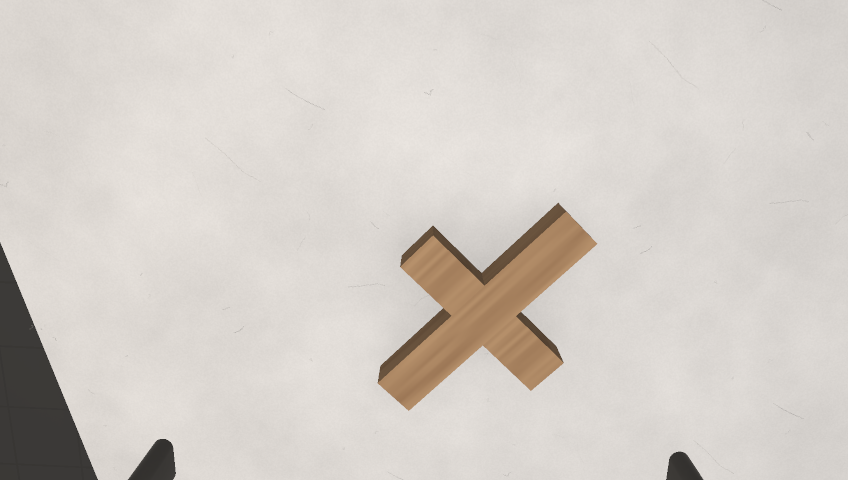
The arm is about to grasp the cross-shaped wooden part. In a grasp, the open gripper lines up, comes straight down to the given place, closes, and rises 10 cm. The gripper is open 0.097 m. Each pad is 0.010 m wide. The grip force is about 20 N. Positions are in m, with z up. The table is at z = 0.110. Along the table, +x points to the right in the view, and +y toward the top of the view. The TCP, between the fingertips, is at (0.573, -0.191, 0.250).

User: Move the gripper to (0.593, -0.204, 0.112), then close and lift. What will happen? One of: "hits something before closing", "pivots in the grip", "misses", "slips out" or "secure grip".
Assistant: secure grip
